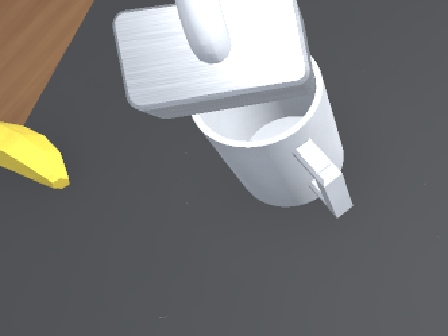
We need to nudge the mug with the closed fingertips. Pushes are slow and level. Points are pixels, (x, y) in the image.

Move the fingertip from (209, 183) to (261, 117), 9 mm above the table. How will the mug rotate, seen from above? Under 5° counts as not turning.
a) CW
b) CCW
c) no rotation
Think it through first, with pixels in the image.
In the image, it goes mostly up.
The center of mass is at (284, 139). Projected to the push's height, it's at (293, 158).
The push's line passes left of the center of mass.
Pushing up, left of the center of mass, turns it clockwise.
Answer: a
